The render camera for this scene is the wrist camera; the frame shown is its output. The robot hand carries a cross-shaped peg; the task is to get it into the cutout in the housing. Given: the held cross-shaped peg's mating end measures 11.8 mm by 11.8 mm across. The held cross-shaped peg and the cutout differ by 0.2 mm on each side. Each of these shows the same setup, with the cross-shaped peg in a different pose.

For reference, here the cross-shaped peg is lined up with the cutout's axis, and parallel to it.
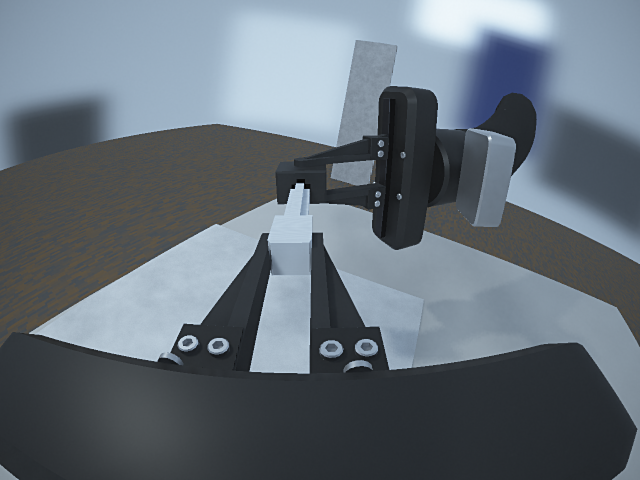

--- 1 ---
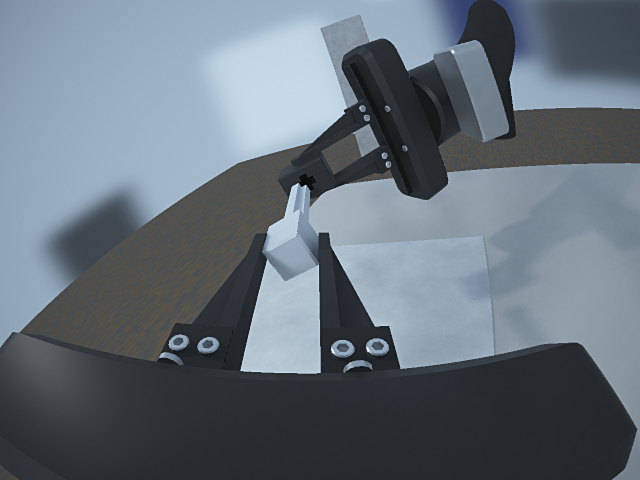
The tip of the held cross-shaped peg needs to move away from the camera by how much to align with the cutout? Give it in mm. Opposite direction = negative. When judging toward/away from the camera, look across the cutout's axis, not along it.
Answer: -2.0

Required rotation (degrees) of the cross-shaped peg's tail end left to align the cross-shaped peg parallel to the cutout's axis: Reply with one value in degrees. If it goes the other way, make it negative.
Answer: 0

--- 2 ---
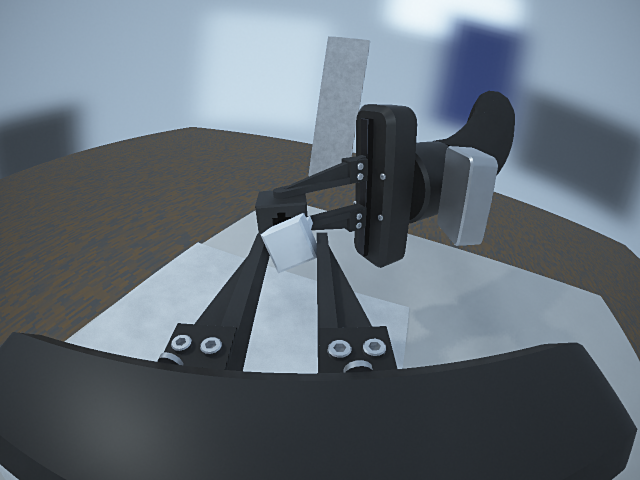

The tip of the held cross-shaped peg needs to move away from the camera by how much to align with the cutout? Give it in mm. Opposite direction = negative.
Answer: -0.5

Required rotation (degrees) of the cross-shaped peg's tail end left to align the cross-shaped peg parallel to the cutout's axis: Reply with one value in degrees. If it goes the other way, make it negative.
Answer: -6

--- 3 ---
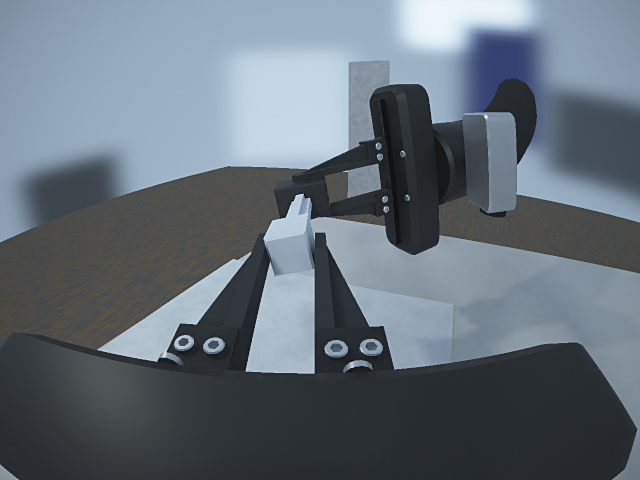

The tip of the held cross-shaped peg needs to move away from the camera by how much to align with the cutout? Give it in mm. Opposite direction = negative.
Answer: -0.2

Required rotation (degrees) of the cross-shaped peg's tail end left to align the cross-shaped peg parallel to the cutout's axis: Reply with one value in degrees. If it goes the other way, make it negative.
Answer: 0

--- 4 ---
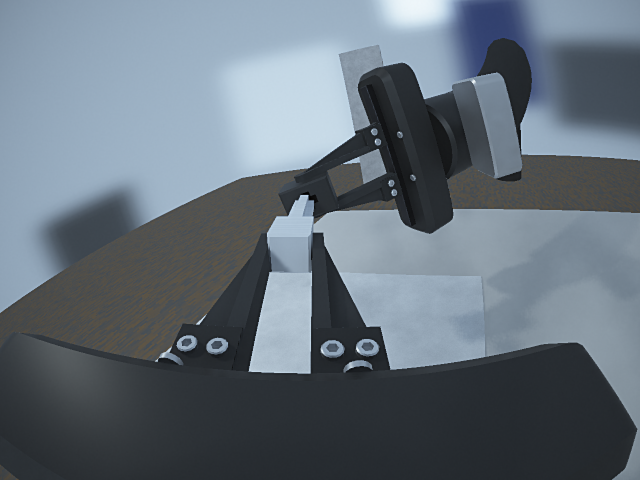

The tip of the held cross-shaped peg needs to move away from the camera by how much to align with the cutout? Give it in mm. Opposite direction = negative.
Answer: -1.6

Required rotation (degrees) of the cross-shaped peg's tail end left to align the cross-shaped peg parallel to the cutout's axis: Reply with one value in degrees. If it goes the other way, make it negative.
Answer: -1
